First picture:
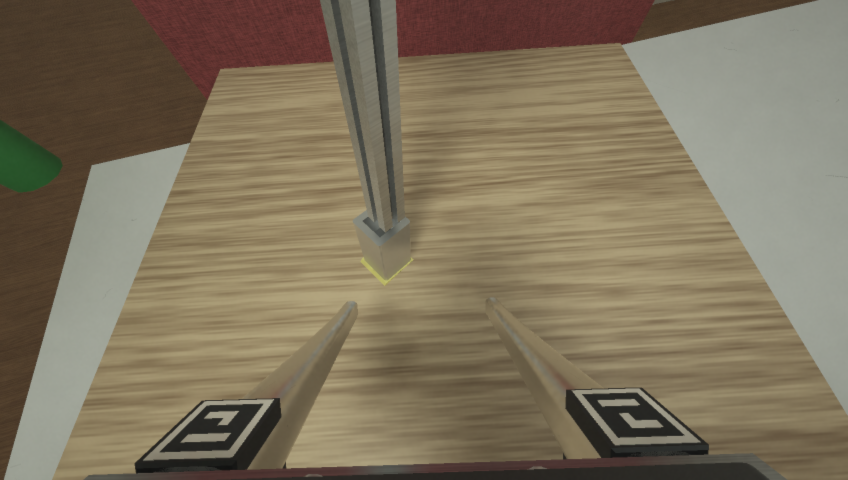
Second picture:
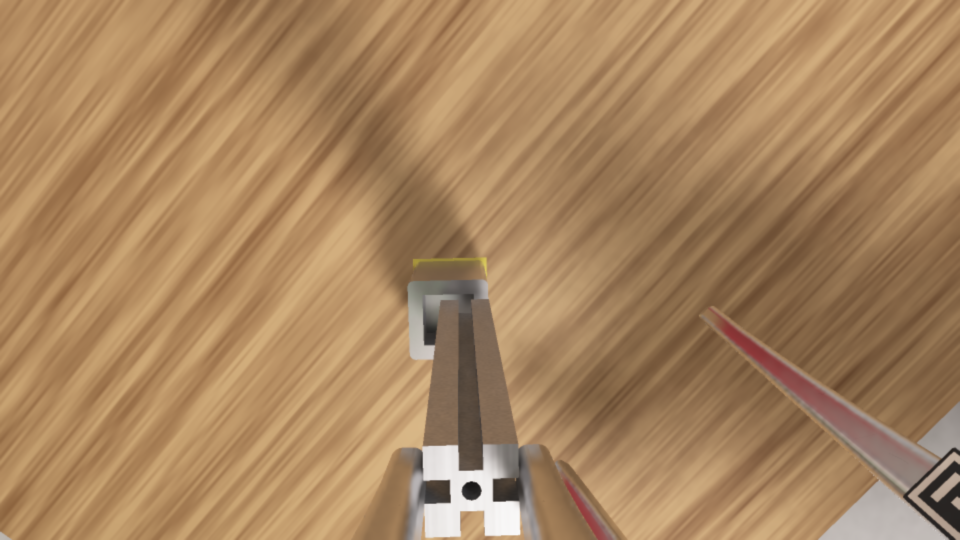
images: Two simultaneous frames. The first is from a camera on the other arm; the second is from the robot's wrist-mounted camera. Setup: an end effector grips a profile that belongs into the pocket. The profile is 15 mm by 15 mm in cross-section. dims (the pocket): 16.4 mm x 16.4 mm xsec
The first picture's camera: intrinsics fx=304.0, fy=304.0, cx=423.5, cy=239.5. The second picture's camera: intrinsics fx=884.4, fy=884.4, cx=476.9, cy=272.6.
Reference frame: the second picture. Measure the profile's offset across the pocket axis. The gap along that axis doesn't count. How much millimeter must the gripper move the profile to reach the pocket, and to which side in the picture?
5.3 mm to the left
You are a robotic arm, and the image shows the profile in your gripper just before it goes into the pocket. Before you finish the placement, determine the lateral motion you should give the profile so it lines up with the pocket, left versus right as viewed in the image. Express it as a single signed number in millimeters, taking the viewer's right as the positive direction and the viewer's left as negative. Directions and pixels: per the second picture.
-5.3 mm
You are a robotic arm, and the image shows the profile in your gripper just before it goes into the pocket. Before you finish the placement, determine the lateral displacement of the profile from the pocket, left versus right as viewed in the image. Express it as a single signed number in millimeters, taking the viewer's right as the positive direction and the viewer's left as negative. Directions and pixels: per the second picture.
+5.3 mm
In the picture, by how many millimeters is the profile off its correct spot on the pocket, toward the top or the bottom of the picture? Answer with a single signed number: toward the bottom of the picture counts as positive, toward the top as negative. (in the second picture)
-0.7 mm
